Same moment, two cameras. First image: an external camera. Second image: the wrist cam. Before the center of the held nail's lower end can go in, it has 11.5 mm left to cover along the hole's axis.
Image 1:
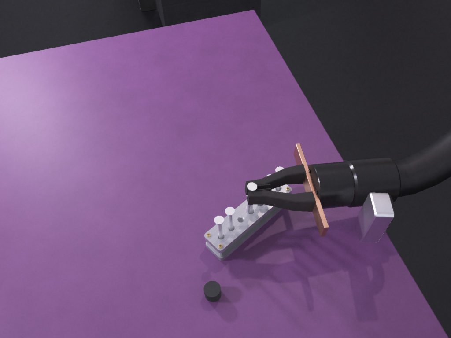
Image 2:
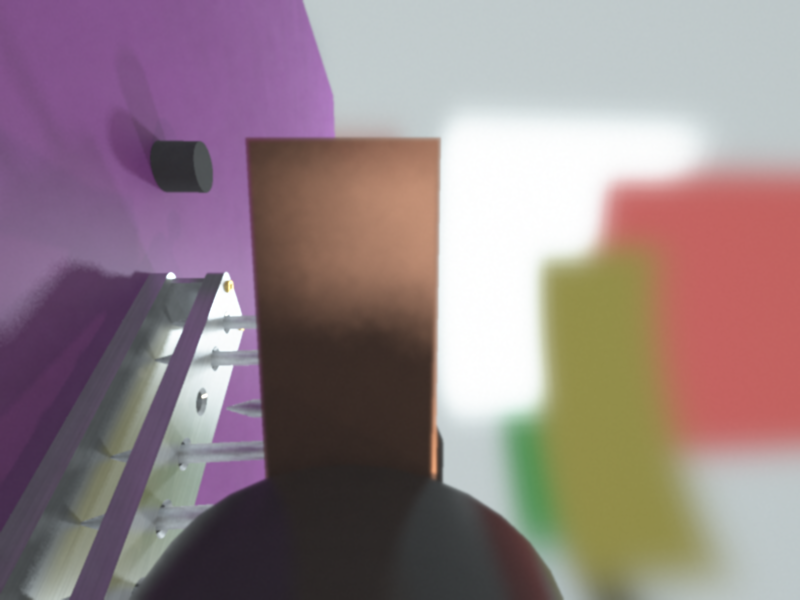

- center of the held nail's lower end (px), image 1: [247, 214]
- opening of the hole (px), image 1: [241, 219]
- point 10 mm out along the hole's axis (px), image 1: [240, 215]
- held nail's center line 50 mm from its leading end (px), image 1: [251, 193]
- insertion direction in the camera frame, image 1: [0.04, 0.62, 0.78]
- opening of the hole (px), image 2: [201, 401]
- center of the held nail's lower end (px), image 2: [227, 408]
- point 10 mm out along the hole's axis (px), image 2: [231, 400]
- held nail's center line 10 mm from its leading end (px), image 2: [257, 408]
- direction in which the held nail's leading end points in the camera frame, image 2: [-1.00, 0.00, 0.01]
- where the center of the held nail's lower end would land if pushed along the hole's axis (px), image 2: [191, 409]
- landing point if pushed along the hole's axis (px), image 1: [247, 219]
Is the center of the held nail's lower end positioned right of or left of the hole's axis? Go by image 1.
right
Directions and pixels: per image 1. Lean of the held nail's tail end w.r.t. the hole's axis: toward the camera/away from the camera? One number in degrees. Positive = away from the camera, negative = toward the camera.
1
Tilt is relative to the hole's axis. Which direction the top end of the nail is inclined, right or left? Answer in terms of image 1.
It is inclined to the right.
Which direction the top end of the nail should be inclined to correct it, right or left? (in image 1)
It should be inclined to the left.
